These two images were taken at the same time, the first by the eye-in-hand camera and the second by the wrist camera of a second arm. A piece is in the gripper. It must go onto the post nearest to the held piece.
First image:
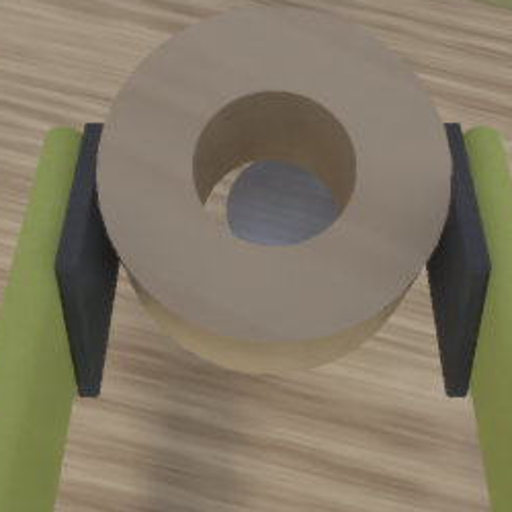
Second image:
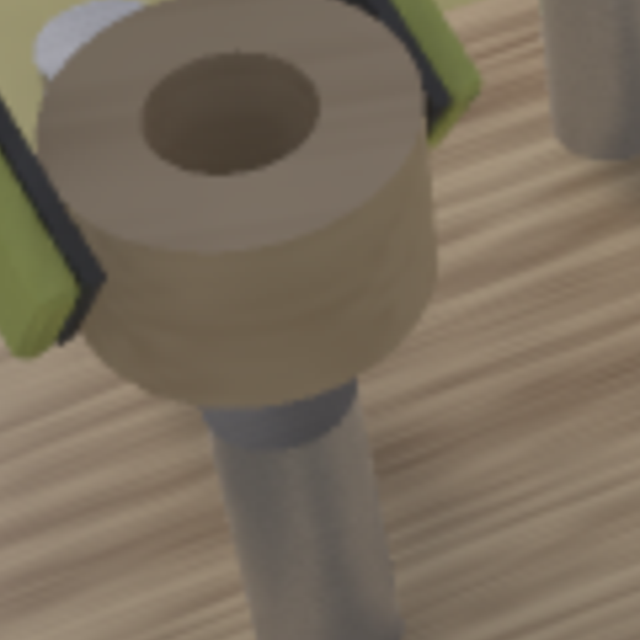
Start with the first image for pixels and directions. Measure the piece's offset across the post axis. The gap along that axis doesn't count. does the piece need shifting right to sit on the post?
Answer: yes
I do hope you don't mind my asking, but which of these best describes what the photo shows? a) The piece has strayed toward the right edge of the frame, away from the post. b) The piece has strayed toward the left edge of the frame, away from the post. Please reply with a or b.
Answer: b
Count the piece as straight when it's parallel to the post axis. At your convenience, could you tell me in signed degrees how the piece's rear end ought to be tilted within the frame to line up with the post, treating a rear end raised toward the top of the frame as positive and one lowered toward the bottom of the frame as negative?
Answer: -3°
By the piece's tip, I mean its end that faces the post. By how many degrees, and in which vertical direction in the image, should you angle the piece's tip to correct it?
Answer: 3° up
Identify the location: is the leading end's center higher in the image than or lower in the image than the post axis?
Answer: lower
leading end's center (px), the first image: (270, 225)
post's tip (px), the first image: (285, 210)
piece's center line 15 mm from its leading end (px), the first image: (273, 184)
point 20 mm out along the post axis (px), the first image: (294, 166)
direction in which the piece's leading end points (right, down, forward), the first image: [-0.02, 0.29, 0.96]
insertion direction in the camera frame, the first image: [-0.04, 0.24, 0.97]
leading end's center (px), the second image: (255, 270)
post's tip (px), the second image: (278, 392)
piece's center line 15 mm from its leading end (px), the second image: (237, 156)
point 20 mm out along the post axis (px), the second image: (247, 241)
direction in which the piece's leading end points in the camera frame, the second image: [0.03, 0.73, 0.68]
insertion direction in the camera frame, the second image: [0.07, 0.75, 0.66]
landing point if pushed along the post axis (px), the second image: (272, 354)
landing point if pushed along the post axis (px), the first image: (267, 245)
